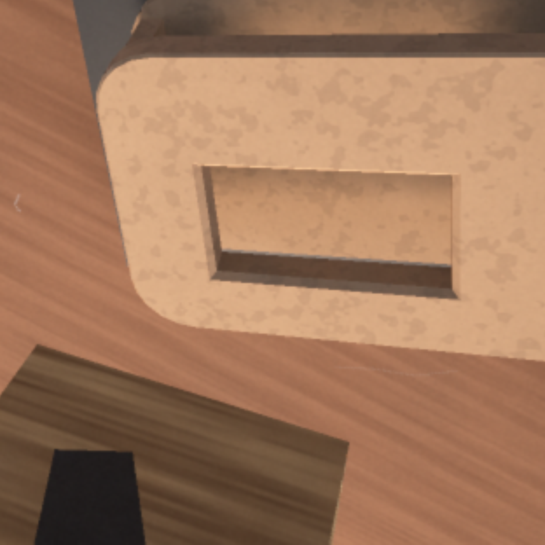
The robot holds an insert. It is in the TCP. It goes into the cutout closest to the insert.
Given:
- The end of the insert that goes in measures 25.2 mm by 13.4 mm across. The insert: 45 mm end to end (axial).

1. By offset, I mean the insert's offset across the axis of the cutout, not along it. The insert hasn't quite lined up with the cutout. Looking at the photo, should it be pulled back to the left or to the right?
It should be pulled back to the right.
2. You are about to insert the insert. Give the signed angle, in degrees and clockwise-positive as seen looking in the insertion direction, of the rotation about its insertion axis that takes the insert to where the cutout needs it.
-9°
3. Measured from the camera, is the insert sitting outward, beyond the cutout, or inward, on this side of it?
Inward
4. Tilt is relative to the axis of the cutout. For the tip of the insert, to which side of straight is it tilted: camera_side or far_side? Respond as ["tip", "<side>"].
["tip", "far_side"]
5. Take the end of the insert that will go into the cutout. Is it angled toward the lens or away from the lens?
Away from the lens
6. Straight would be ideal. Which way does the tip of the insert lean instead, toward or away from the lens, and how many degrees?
Away from the lens, 8°
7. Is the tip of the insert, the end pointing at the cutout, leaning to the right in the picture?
Yes
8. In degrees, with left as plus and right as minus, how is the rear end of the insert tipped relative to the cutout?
+6°
